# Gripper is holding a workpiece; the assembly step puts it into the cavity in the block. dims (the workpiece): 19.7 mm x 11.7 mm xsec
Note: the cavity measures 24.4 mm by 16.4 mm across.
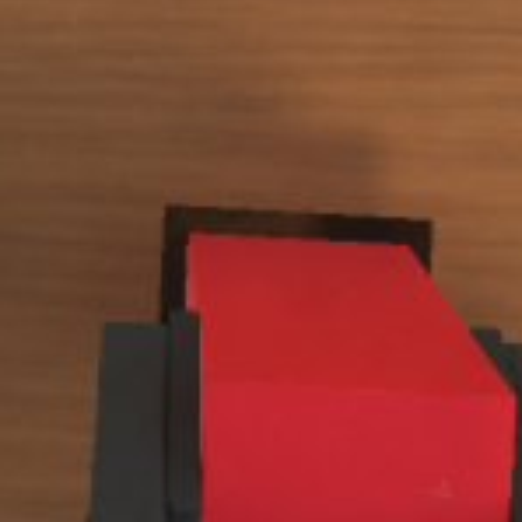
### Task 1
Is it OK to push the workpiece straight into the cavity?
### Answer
Yes. It's lined up and straight, so slide it straight in.
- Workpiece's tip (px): (294, 303)
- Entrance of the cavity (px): (293, 301)
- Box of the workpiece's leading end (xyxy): [182, 232, 407, 373]
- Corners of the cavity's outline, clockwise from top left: (164, 204), (433, 219), (423, 399), (155, 383)
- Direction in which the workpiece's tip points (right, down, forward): [0.03, -0.01, 1.00]
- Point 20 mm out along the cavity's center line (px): (318, 372)
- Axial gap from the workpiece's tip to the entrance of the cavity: 0.5 mm
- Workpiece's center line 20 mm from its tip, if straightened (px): (319, 374)
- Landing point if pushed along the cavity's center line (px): (293, 301)
